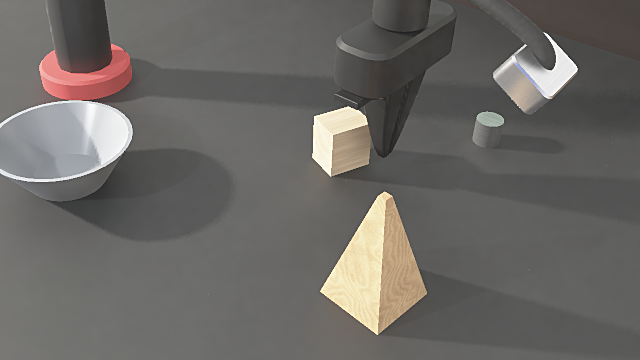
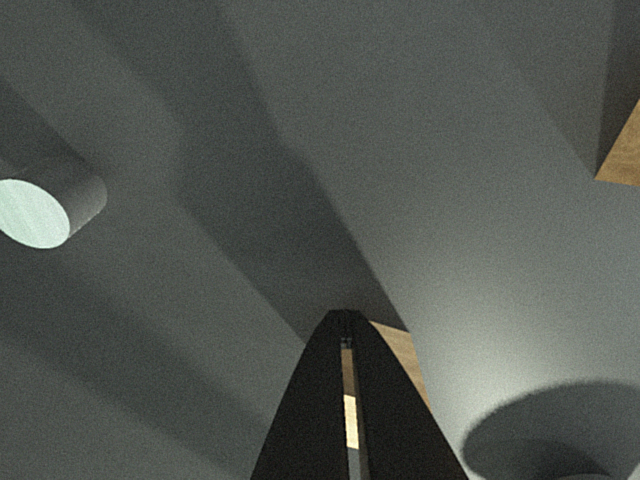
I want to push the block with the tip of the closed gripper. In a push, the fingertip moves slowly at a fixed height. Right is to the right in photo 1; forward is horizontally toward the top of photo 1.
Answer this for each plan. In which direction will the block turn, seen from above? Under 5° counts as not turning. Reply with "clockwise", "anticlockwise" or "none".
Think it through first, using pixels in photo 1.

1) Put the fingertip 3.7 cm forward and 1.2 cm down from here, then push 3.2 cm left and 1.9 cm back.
Center of mass: [341, 140]
Path: [380, 141] to [346, 152]
The line of the push goes through the center of mass.
That leaves almost no lever to turn it.
Answer: none
